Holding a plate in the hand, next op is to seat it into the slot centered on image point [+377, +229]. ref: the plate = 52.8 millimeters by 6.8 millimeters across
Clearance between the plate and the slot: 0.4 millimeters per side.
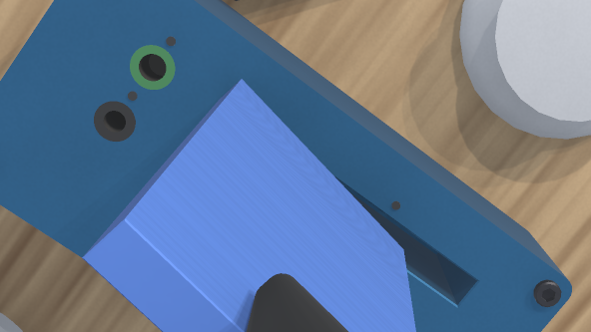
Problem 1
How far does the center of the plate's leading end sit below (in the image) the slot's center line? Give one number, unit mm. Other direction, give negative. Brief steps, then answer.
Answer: Leading end at (314, 176), slot at (377, 229)
Gap along the axis ≈ 0.4 mm
Pushed straight in, it lands at (314, 176)
Its miss has a component of 54.0 px up in the image
Scale that way ≈ 4.27 px/mm
Offset = 54.0 / 4.27 = 12.6 mm
=> -12.6
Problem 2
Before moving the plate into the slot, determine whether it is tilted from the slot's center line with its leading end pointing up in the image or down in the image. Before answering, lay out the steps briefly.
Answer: Leading end at (314, 176)
50 mm back along its center line: (300, 255)
If it were straight, that would be at (311, 243)
The difference has a component of 11.8 px down in the image
At about 5.7 px/mm, that's 11.8 / 5.7 = 2.1 mm
Its tail end leans asin(2.1 / 50) = 2° that way, so its leading end points up in the image
=> up
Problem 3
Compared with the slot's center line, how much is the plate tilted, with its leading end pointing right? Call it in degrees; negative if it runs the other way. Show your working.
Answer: Leading end at (314, 176)
50 mm back along its center line: (300, 255)
If it were straight, that would be at (311, 243)
The difference has a component of 11.9 px left
At about 6.01 px/mm, that's 11.9 / 6.01 = 2.0 mm
Its tail end leans asin(2.0 / 50) = 2° that way, so its leading end points right
=> 2
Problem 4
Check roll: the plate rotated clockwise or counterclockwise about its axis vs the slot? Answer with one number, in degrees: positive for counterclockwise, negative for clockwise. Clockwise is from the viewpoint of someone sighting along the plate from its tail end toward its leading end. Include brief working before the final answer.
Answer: Across its leading end, its midline runs from (230, 88) to (392, 258)
Matched to the slot, that would run from (215, 105) to (407, 243)
So it's rolled about 11° clockwise
=> -11
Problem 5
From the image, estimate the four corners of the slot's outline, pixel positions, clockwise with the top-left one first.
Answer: (291, 146), (477, 281), (457, 305), (271, 173)
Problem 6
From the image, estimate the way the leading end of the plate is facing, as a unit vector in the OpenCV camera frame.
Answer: [-0.03, -0.30, 0.95]
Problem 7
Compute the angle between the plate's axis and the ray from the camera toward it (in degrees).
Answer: 16°
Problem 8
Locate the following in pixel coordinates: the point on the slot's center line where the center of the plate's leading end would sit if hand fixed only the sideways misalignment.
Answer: (377, 229)
